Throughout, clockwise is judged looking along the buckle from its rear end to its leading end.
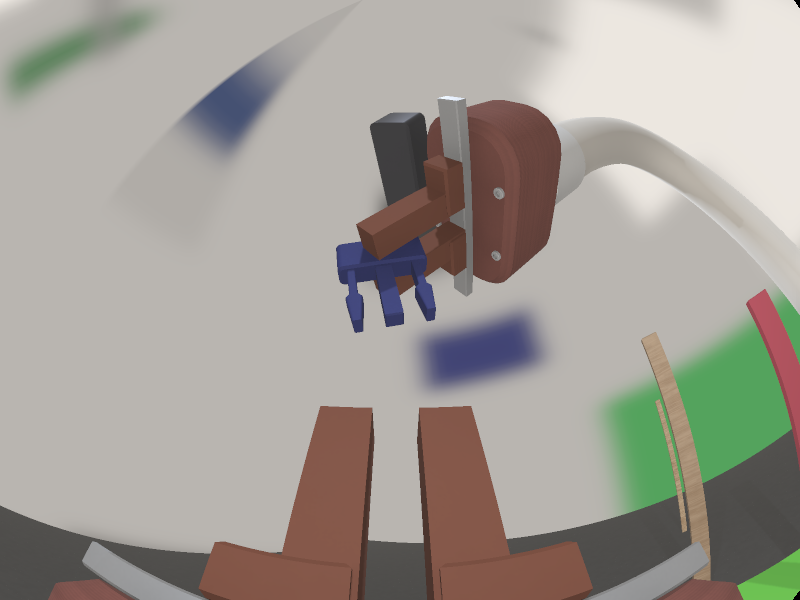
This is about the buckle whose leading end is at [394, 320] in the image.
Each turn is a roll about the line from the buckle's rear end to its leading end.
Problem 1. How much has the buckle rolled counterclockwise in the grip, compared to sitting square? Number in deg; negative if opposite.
8.4
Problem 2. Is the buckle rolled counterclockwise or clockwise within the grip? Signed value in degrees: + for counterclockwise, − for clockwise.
8.4
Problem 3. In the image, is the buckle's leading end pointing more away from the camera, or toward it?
Toward
